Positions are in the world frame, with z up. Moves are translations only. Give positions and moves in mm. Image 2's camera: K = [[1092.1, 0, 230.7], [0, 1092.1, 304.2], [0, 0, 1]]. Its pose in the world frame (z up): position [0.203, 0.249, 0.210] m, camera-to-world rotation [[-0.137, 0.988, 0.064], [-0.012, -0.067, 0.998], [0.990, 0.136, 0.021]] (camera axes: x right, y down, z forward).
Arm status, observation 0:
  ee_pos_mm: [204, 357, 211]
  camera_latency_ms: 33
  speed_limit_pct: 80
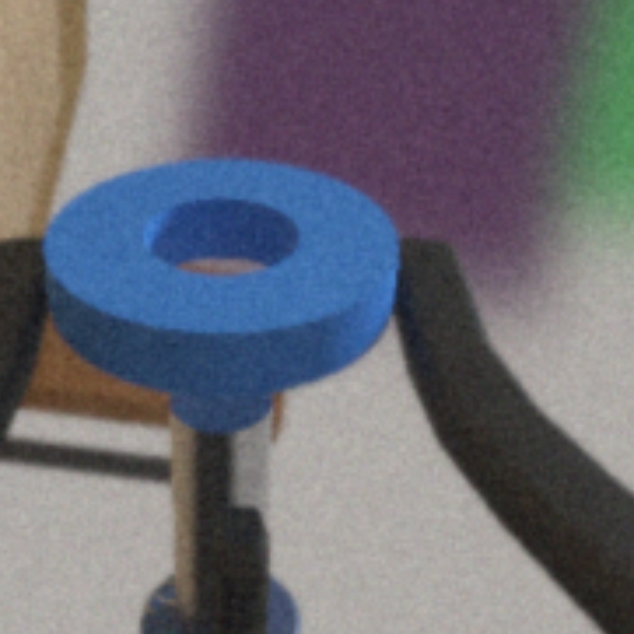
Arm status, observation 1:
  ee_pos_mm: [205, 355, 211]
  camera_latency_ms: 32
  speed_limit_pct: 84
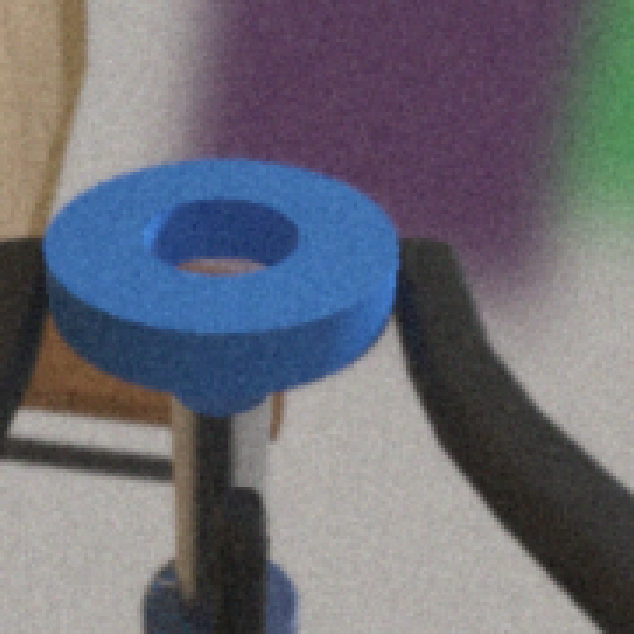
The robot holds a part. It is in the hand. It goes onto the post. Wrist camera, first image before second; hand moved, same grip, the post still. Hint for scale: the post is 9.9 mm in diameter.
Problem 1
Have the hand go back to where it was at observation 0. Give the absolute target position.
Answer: [204, 357, 211]
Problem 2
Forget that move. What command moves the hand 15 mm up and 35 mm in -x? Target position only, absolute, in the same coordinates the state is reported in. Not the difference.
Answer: [170, 355, 226]
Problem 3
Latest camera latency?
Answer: 32 ms
